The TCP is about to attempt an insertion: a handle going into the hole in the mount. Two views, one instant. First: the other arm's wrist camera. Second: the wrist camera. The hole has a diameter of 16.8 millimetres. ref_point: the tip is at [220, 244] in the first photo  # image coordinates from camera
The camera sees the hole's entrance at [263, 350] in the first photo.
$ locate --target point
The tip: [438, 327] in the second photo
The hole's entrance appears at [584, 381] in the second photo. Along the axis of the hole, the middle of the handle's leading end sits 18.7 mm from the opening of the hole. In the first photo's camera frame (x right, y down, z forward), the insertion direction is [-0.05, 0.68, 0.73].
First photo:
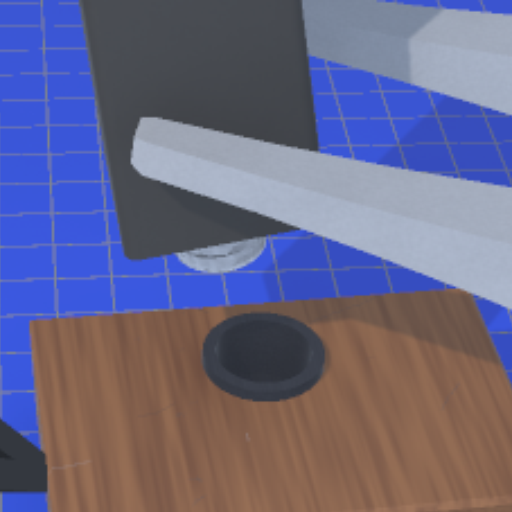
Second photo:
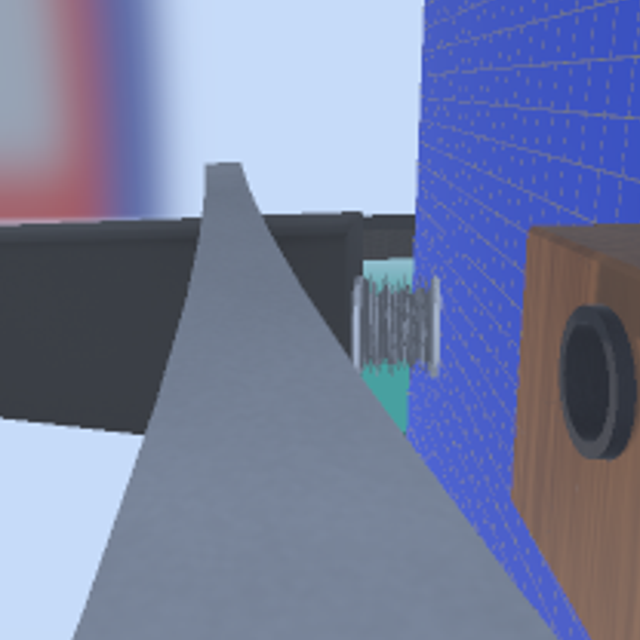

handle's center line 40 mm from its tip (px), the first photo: [189, 26]
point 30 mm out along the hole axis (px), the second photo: [365, 378]
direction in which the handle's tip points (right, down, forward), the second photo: [0.97, 0.02, -0.26]
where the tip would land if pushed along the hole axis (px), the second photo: [569, 328]
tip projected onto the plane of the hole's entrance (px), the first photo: [217, 332]
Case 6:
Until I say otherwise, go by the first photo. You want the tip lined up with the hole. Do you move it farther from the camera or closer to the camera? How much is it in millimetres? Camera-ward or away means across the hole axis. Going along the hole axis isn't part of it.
closer, 4 mm
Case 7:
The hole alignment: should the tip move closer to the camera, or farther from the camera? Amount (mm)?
closer, 4 mm
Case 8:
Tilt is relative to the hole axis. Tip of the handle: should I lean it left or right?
Left.
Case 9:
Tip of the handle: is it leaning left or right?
Right.
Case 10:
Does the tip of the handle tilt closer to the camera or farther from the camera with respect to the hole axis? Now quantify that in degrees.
farther, 2.2°
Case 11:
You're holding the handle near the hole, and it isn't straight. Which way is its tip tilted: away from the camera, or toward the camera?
away
